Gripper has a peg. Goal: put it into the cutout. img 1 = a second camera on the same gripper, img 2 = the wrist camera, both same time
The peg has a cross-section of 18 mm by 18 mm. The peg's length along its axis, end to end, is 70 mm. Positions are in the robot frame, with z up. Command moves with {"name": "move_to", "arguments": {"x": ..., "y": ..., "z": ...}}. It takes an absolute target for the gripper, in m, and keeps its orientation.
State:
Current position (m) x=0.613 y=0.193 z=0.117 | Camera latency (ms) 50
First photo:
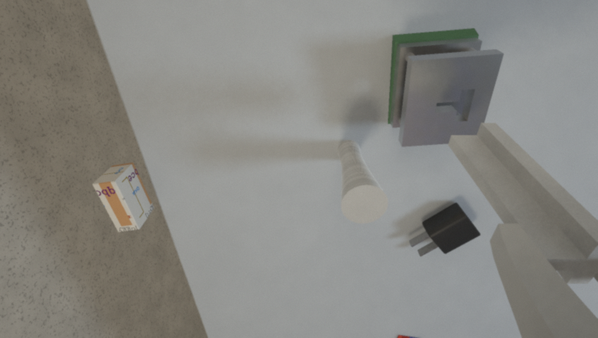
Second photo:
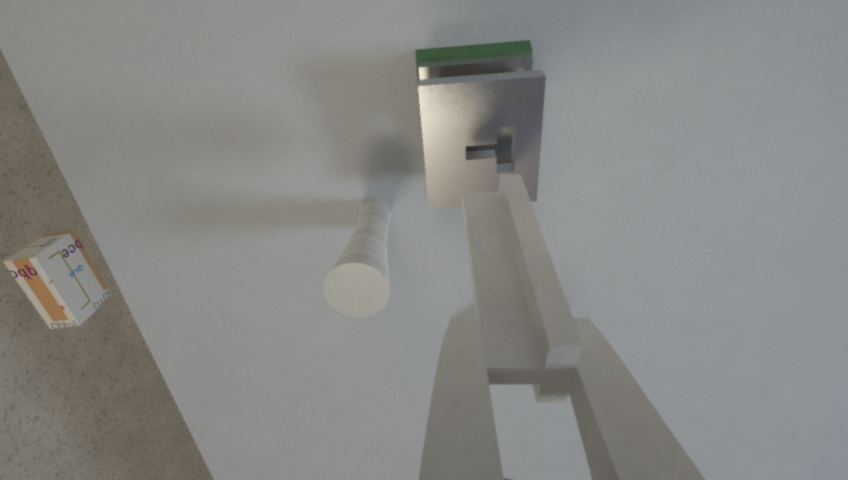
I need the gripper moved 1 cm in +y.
{"name": "move_to", "arguments": {"x": 0.613, "y": 0.203, "z": 0.117}}
